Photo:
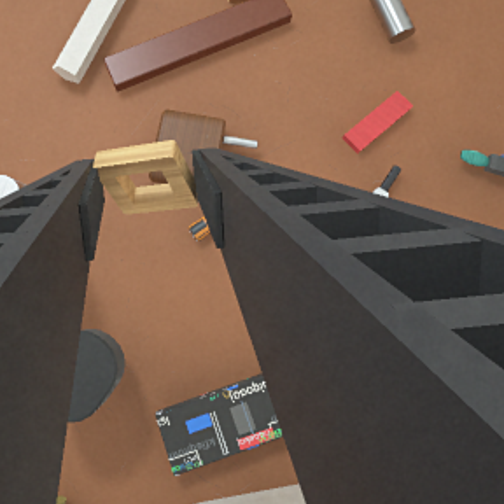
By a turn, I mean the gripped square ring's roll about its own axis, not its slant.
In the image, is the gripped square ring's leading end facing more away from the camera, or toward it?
away
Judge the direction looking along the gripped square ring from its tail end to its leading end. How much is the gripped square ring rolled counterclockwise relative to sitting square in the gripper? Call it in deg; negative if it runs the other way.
18
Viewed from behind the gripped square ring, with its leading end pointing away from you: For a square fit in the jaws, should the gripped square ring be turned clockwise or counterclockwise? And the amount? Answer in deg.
clockwise, 18 deg
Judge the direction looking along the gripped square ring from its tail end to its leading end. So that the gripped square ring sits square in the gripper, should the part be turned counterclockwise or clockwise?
clockwise
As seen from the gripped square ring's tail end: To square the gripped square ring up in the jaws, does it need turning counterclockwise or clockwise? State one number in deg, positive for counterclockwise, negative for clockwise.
-18
